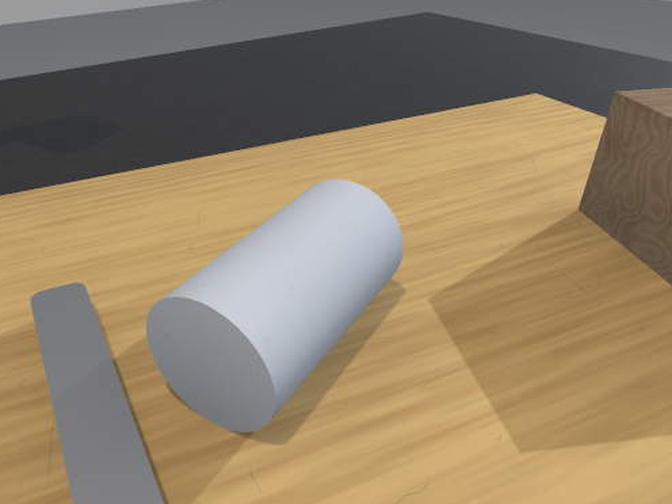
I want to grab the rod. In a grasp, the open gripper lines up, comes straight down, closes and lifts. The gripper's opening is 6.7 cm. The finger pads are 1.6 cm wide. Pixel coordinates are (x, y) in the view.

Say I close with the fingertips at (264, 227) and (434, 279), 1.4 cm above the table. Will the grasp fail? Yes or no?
No
